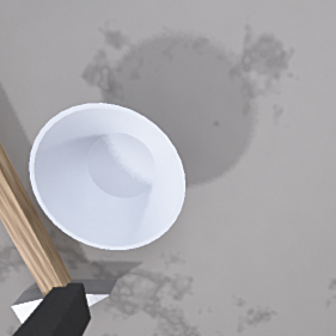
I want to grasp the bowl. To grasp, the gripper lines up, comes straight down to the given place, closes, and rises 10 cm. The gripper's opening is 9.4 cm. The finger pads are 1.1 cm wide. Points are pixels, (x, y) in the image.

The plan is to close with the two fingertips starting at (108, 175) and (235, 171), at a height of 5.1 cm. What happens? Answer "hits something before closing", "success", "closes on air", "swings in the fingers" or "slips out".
closes on air
